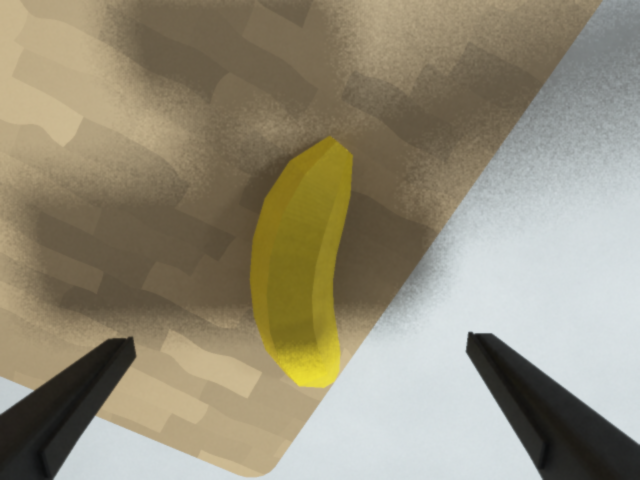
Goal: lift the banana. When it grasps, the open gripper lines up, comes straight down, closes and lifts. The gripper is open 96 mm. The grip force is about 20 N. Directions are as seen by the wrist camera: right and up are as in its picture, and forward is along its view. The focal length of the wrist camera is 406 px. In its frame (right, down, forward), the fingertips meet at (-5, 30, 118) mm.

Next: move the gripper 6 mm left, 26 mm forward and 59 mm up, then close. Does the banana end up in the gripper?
No

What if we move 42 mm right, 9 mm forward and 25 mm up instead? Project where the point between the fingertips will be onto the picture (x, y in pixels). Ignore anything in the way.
(438, 255)

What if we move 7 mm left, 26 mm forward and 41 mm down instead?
(286, 440)

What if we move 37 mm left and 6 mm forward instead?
(181, 338)

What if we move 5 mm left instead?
(284, 343)

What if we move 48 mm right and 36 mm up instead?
(467, 220)
